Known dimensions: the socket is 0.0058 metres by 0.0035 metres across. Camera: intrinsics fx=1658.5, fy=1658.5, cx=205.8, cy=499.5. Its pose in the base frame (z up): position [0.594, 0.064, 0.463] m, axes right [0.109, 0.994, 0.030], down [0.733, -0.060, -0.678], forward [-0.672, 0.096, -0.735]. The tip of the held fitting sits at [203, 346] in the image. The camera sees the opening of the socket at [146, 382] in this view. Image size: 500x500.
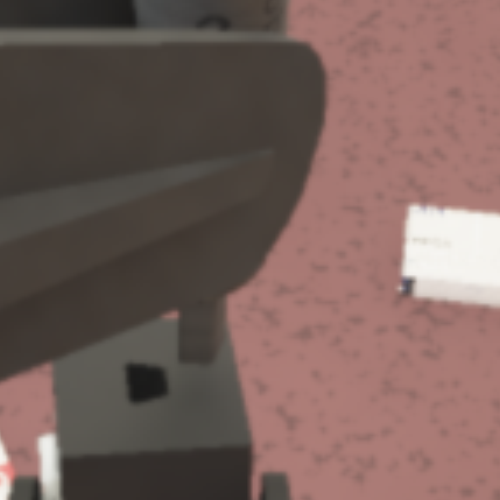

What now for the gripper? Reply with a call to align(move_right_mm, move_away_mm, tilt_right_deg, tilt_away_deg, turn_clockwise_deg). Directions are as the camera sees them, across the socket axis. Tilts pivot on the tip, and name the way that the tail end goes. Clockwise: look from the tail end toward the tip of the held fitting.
align(-4.8, -1.8, 0, 11, -26)
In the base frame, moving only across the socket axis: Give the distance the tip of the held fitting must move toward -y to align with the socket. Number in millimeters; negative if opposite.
5.0
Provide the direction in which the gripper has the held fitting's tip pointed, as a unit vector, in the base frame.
[-0.09, 0.02, -1.00]
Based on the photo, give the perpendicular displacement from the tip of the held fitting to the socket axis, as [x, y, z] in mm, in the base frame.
[1.3, -5.0, 0.1]
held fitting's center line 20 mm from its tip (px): [208, 166]
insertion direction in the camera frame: [-0.01, 0.75, 0.66]
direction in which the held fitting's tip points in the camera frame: [-0.02, 0.61, 0.79]
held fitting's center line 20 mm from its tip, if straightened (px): [206, 137]
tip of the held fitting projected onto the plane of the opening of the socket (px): [203, 369]
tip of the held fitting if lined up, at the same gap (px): [146, 358]
